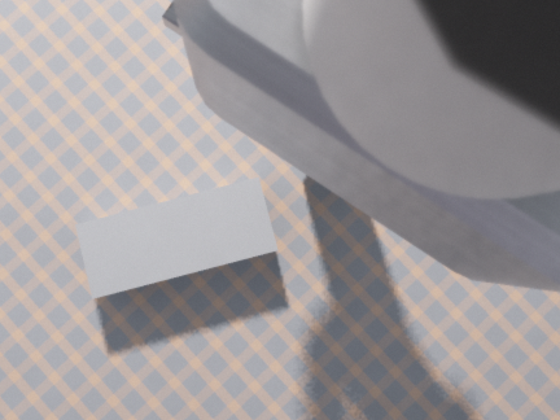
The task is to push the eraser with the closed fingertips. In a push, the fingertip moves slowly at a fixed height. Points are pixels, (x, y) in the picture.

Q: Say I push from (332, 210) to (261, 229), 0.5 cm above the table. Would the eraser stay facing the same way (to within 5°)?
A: Yes
